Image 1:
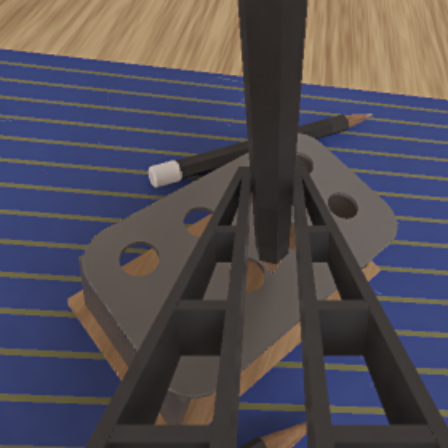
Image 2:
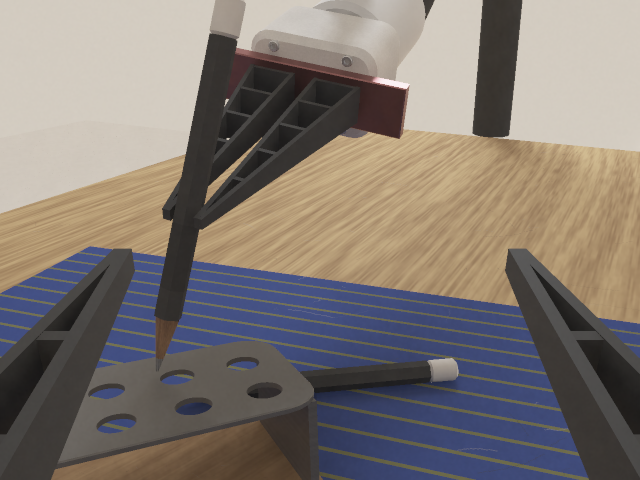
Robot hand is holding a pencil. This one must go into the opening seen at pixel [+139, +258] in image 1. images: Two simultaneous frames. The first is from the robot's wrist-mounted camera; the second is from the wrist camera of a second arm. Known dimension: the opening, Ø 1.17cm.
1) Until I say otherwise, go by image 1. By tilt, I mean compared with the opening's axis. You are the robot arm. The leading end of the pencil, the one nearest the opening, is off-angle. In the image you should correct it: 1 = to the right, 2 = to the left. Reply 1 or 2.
2
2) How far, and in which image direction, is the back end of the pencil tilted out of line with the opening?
11° to the left
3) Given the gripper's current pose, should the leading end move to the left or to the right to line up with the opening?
Left
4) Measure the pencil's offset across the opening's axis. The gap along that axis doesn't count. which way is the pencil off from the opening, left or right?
right
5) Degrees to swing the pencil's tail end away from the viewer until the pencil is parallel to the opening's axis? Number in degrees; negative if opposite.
11
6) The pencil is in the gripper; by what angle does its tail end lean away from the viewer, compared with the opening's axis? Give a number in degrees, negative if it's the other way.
-11
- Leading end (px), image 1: (271, 272)
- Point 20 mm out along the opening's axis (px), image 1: (141, 222)
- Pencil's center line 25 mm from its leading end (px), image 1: (271, 241)
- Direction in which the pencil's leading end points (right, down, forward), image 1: [0.00, 0.53, 0.85]
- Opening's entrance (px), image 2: (264, 390)
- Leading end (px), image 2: (156, 370)
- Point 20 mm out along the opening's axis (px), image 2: (261, 332)
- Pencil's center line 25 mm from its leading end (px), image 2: (170, 302)
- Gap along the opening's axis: 0.002 m
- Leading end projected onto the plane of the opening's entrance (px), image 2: (157, 375)
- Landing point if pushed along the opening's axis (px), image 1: (270, 275)
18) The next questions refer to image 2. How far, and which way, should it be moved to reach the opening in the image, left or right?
35 mm right
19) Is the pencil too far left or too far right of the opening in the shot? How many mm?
Left, 35 mm
